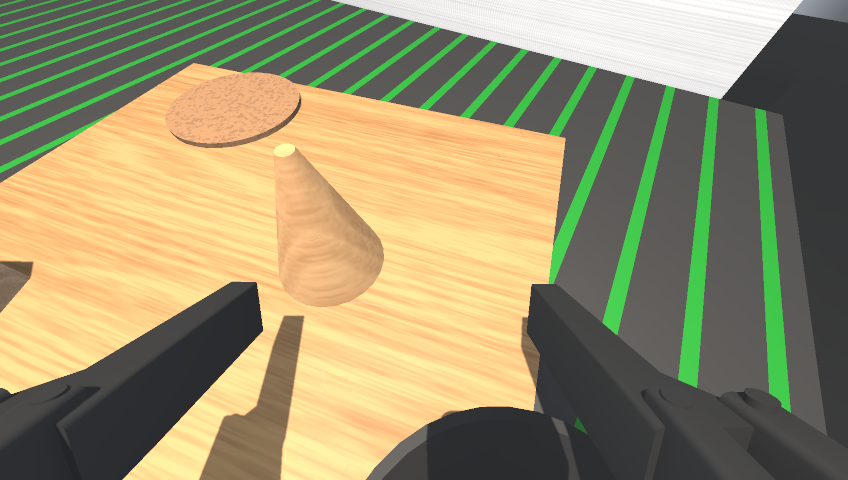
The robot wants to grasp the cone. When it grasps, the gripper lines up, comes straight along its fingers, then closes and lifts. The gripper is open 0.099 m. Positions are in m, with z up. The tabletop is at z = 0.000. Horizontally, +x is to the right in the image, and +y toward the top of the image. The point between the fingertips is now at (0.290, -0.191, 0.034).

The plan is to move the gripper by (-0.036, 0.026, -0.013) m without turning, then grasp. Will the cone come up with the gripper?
No

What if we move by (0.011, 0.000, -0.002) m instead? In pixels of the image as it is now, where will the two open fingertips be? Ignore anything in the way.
(292, 309) and (557, 310)

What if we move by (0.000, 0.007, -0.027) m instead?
(289, 316) and (509, 318)

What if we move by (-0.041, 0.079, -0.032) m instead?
(254, 204) and (420, 206)

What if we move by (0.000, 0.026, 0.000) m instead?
(279, 248) and (516, 250)
